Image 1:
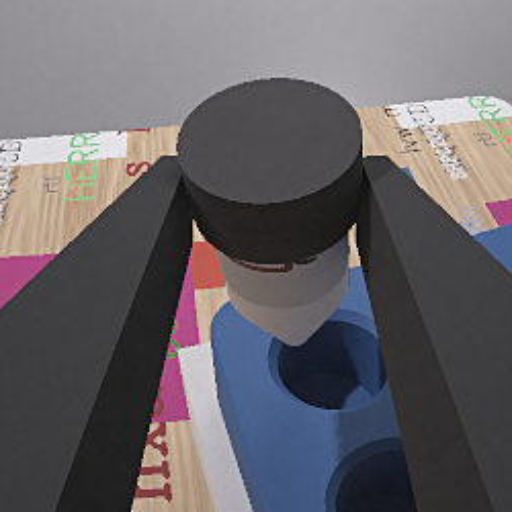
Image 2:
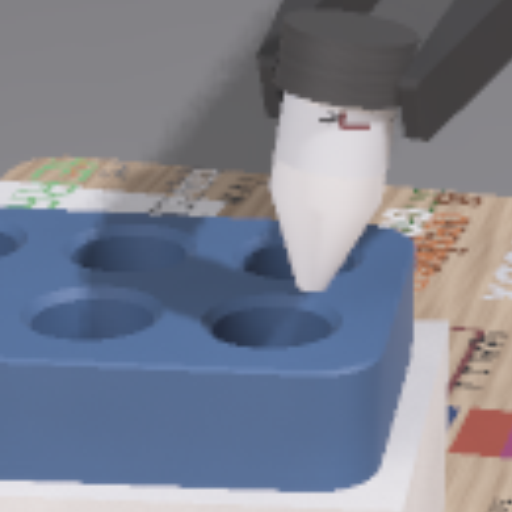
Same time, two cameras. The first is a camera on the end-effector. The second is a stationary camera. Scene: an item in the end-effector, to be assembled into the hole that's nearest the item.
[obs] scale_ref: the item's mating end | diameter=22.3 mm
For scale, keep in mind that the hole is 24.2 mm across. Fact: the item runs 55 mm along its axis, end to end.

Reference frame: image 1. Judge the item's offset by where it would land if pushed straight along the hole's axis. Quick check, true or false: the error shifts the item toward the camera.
True

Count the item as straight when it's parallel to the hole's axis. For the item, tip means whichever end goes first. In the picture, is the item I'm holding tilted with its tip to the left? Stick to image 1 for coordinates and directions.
No

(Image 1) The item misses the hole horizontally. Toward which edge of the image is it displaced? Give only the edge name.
left

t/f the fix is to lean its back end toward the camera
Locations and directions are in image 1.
false

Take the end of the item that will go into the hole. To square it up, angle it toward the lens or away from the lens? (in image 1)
Toward the lens

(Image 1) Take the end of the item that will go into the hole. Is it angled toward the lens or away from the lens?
Away from the lens
